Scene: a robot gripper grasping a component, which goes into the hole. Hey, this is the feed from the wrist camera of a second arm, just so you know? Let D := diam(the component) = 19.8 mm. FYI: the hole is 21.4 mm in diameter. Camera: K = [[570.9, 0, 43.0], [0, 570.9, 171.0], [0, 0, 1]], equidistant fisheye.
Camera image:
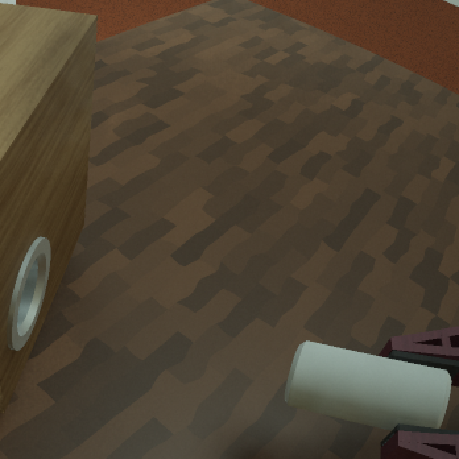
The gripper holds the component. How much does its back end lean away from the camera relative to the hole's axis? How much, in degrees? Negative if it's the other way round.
-20

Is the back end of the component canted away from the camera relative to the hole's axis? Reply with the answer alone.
No

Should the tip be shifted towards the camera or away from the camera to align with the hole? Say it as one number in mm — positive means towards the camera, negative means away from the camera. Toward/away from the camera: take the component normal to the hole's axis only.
6

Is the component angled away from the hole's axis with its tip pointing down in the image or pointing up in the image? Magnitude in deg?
3 degrees up

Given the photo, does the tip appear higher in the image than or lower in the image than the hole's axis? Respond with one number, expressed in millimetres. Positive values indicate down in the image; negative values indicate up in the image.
5

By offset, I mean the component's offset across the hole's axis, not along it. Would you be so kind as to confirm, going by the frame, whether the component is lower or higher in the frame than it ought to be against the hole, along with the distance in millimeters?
Lower, 5 mm
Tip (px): (292, 371)
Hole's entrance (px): (32, 294)
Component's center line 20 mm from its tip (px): (356, 387)
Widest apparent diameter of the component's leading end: 56 px
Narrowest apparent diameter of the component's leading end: 6 px
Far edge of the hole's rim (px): (39, 297)
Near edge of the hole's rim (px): (24, 292)
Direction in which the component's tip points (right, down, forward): [-0.81, -0.14, 0.57]
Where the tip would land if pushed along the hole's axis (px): (32, 312)
